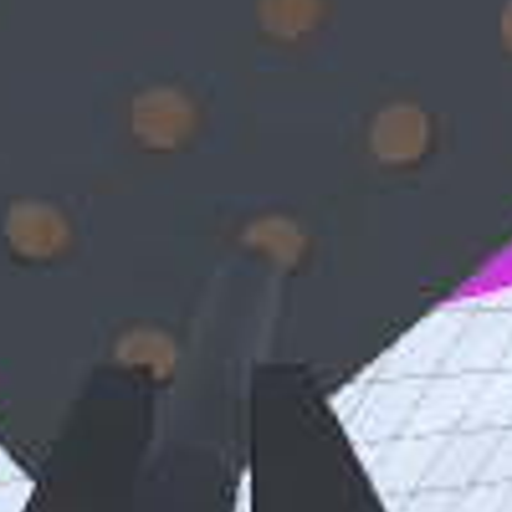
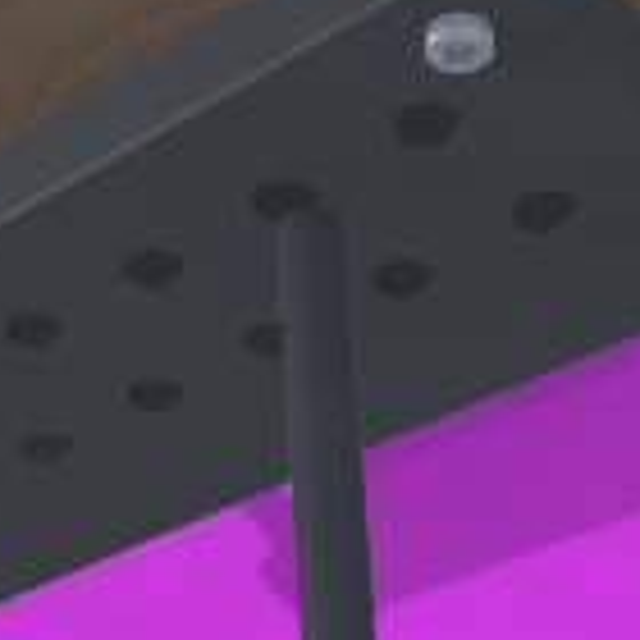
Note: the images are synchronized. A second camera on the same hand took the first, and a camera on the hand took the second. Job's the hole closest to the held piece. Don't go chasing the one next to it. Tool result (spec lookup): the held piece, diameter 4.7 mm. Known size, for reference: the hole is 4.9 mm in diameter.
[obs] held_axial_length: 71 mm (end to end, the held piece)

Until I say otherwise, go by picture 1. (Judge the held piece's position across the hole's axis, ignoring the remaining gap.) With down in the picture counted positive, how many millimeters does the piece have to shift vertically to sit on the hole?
-1.4 mm
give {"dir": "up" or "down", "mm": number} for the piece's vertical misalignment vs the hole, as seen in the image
{"dir": "down", "mm": 1.4}
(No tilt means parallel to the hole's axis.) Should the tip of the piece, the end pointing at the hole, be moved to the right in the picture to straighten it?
No
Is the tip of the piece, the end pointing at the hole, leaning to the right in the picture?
Yes
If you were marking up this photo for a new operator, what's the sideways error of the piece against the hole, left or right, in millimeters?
Left, 1.9 mm
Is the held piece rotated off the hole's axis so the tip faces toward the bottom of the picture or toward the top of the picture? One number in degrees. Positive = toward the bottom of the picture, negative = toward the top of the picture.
-1
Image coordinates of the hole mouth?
[274, 250]
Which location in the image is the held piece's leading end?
[249, 274]
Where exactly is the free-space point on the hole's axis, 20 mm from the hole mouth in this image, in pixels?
[283, 282]
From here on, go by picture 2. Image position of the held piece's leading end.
[312, 227]
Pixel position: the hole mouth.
[285, 201]
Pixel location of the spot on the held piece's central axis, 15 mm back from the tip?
[324, 418]
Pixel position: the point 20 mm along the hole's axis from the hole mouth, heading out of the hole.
[280, 457]
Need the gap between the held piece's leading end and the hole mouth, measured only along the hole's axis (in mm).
3.2
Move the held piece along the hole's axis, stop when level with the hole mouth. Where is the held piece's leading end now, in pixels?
[312, 189]
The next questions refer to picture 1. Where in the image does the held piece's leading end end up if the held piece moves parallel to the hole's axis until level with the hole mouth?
[248, 269]
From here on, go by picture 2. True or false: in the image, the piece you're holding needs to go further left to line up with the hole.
True
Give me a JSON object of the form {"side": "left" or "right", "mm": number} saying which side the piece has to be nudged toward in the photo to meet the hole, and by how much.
{"side": "left", "mm": 1.8}
